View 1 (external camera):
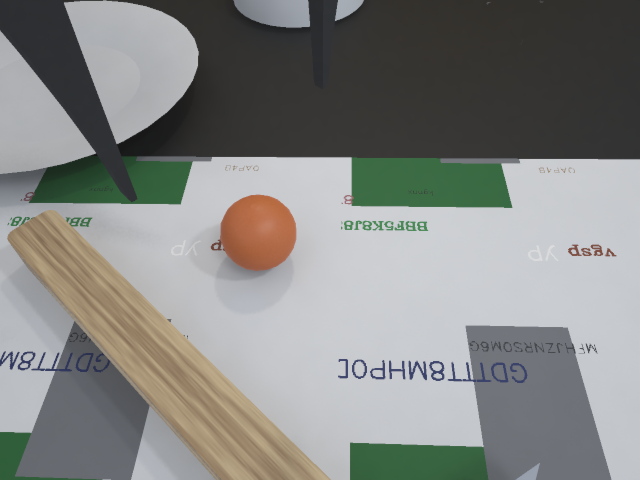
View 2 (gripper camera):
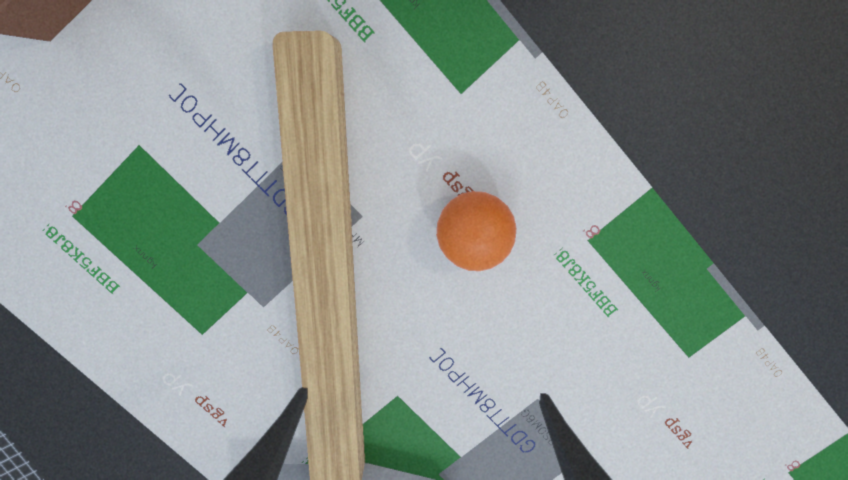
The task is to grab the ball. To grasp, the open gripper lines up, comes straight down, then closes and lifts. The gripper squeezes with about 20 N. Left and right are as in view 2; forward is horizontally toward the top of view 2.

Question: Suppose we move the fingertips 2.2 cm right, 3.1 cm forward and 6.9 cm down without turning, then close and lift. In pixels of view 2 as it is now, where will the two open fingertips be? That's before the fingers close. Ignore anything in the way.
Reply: (394, 233) and (563, 237)

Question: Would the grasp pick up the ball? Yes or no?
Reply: No

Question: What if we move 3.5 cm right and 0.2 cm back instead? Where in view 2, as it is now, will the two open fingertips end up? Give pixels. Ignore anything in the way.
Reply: (424, 399) and (655, 405)
